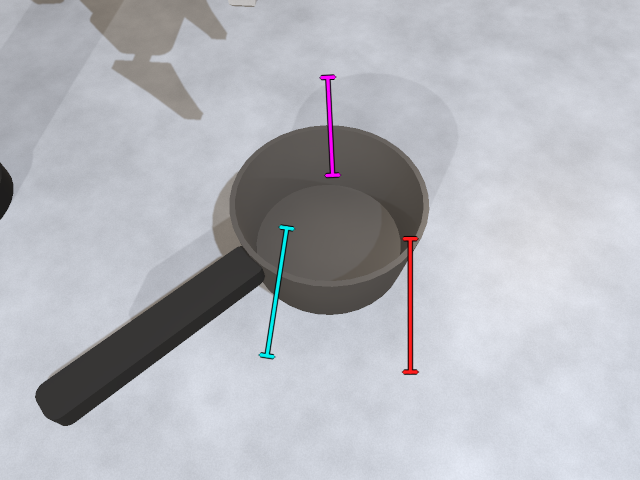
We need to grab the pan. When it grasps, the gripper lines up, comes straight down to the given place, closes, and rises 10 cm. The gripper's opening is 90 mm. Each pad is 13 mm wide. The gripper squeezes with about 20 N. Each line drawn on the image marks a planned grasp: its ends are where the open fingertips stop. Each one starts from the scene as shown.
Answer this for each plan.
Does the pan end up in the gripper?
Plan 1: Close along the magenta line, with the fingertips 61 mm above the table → No
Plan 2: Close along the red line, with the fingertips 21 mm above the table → No
